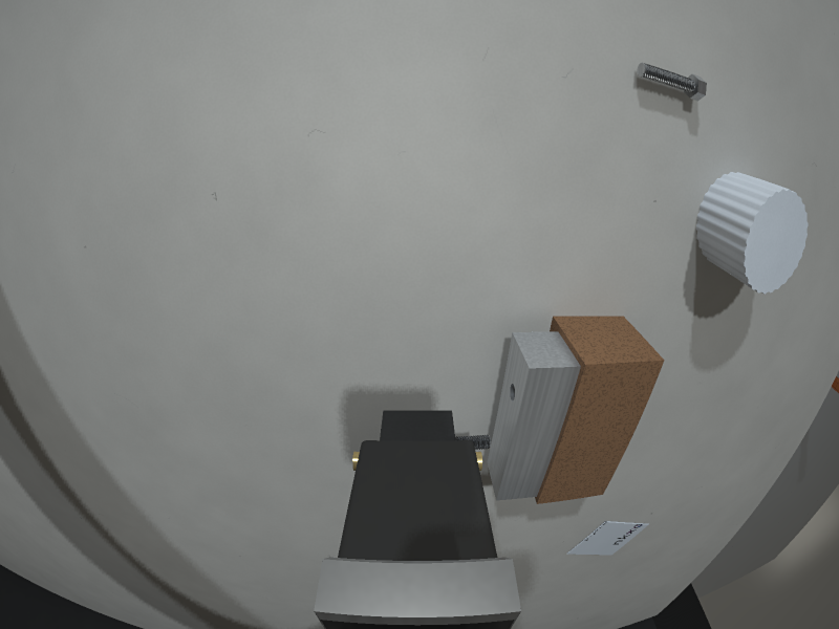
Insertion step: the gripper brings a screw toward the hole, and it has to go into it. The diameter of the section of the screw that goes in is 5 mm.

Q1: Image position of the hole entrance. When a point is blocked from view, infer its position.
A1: (512, 392)

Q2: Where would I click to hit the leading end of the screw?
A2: (488, 441)

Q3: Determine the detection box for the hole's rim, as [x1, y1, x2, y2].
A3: [509, 383, 515, 401]

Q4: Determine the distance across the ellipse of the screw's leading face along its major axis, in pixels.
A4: 14 px

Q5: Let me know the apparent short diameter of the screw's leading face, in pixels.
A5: 4 px

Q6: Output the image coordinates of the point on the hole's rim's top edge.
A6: (512, 383)

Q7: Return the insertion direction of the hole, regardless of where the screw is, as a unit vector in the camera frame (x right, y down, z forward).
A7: [1.00, 0.01, 0.05]

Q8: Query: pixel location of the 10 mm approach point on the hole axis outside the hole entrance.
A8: (483, 393)

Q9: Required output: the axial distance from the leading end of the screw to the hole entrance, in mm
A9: 8.2 mm

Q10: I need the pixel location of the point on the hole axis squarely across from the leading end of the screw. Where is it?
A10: (488, 393)

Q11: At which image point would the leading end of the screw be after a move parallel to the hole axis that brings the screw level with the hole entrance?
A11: (512, 440)

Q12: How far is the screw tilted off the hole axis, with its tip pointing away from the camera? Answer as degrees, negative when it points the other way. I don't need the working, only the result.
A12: 4
